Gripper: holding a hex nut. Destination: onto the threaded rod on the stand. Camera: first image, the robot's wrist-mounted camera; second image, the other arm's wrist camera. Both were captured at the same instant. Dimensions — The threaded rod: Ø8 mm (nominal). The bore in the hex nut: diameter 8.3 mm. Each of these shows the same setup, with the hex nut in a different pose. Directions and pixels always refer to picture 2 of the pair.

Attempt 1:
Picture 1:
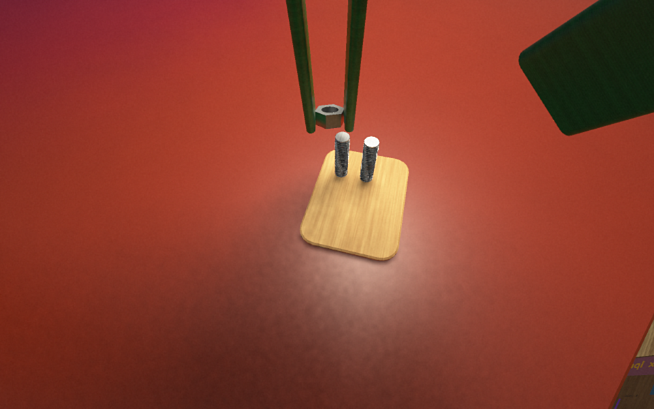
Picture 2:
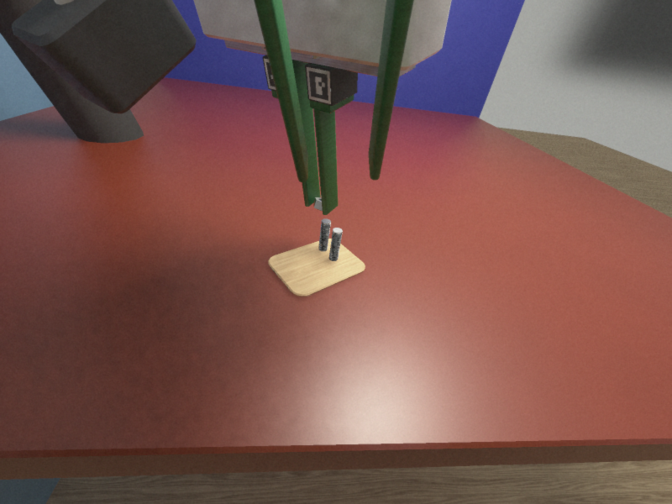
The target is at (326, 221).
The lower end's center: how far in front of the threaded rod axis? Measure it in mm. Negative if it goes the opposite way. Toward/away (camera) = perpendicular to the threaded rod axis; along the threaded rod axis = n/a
-4.0
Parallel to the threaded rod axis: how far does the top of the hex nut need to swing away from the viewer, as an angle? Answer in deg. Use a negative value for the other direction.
-13

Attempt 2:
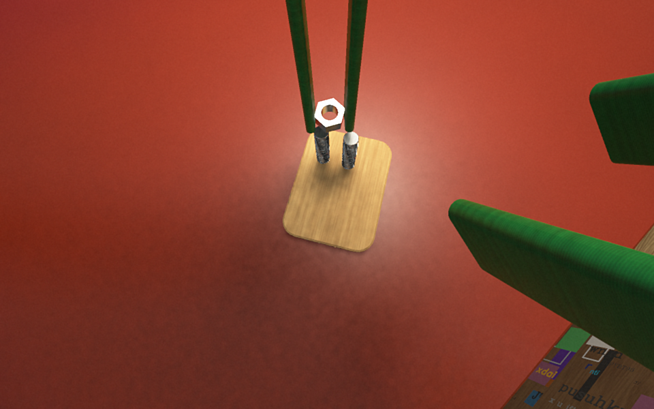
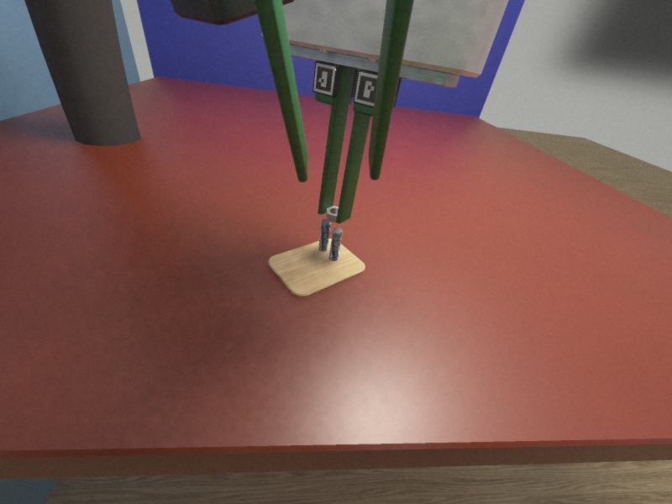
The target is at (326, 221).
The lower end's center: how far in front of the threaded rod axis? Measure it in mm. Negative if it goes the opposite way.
-1.7
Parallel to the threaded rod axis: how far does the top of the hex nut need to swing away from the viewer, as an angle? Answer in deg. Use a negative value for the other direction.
6

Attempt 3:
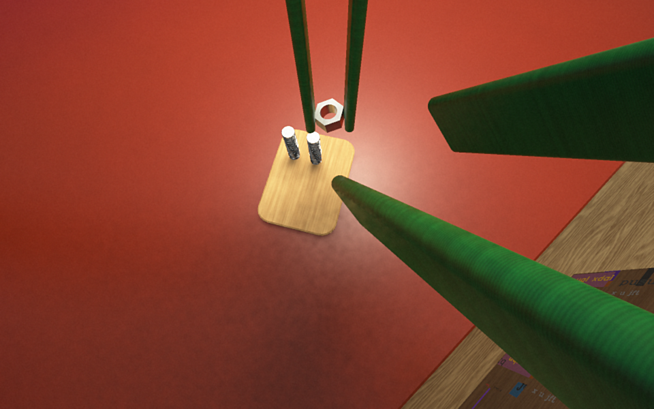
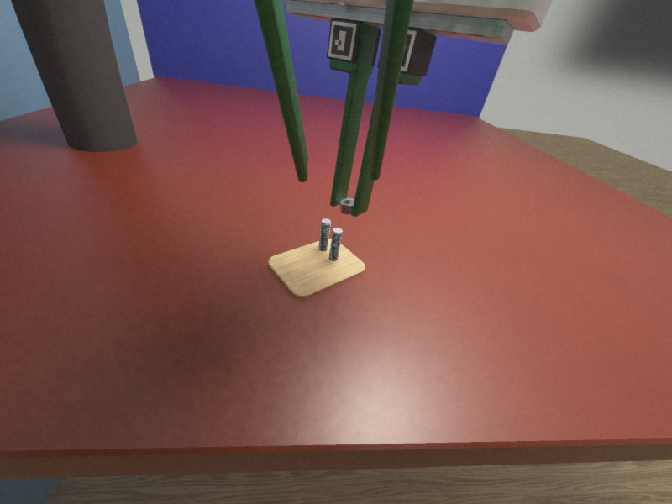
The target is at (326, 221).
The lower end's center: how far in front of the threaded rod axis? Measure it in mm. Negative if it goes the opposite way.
21.1
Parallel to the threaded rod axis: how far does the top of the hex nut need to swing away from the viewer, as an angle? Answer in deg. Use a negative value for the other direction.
-5

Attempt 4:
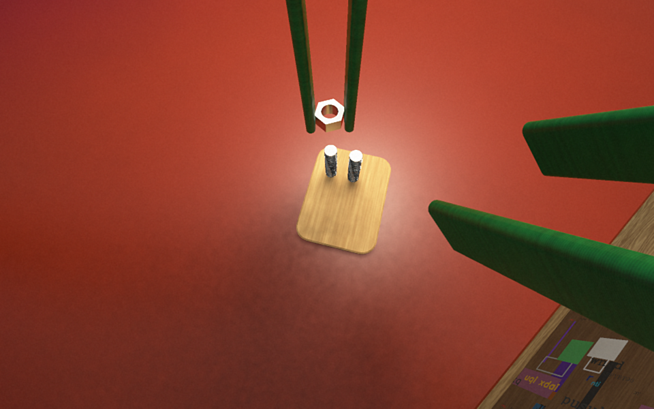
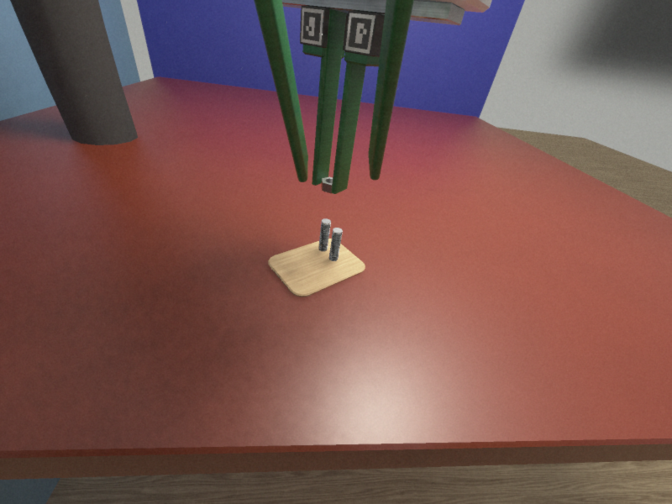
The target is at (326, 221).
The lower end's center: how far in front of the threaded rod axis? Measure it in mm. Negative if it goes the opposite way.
0.0
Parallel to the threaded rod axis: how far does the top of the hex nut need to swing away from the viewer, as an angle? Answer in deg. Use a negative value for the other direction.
0

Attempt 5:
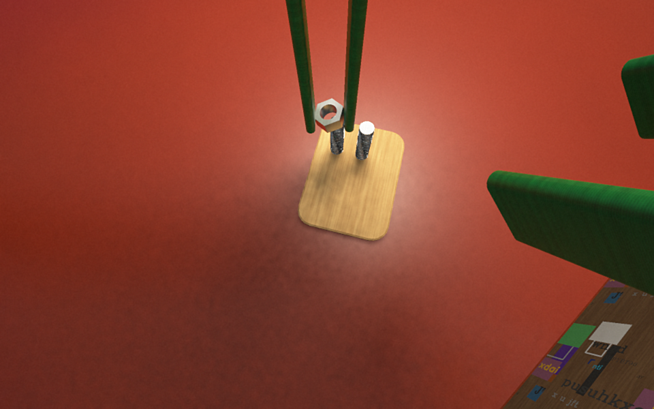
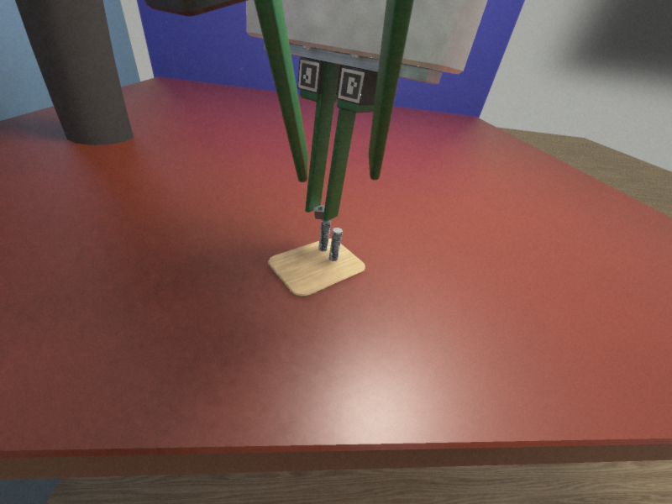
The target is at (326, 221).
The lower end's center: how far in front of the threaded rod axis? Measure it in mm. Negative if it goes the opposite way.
-0.8
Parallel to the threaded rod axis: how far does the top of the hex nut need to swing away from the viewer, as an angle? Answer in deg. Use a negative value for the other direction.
-6

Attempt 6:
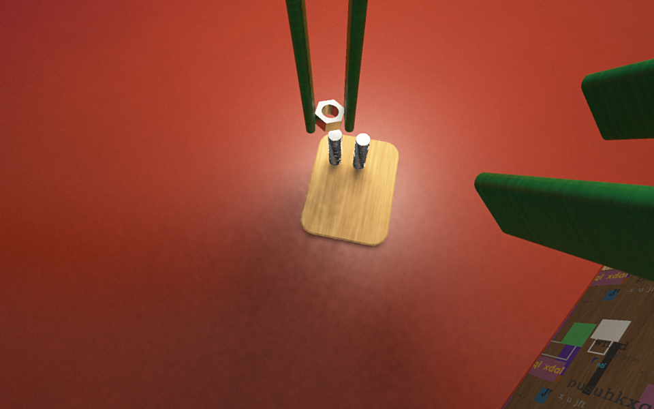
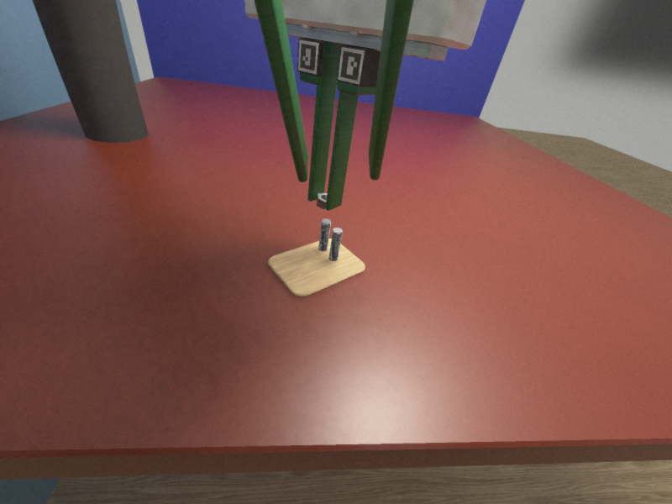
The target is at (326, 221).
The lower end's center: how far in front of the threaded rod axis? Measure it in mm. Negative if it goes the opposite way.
-1.5
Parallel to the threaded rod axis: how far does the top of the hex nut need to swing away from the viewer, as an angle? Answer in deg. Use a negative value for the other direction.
2
